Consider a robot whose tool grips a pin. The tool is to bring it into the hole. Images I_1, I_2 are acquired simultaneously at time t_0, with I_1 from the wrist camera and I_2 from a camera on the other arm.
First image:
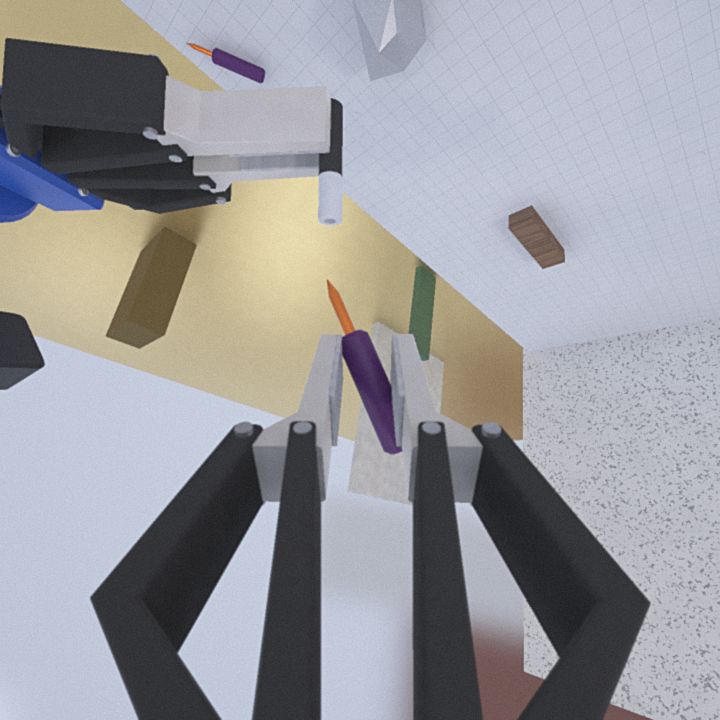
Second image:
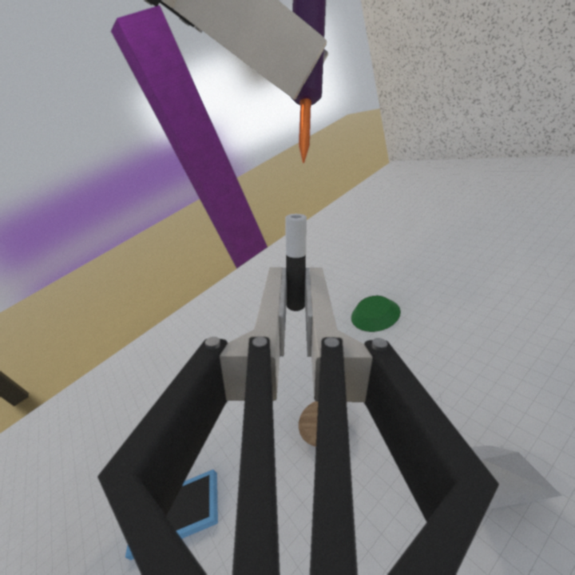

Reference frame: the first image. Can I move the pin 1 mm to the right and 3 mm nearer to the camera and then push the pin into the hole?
No. Tilt the pin's tail end 23° to the left and 3° further from the camera, pivoting on its leading end. Then make that move, and slide it straight in.
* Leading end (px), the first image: [327, 279]
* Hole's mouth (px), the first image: [330, 221]
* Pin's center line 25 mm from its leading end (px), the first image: [352, 337]
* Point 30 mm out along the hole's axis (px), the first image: [329, 297]
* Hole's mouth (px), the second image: [296, 216]
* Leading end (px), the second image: [303, 163]
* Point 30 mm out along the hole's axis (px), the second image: [296, 141]
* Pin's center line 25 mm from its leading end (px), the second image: [305, 97]
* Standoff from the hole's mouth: 22 mm
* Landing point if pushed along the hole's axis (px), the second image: [302, 217]
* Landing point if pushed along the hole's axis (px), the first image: [327, 224]
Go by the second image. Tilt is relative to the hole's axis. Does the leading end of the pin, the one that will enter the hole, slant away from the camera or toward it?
toward
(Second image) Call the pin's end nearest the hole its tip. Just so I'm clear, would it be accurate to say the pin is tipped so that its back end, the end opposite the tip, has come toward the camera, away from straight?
No
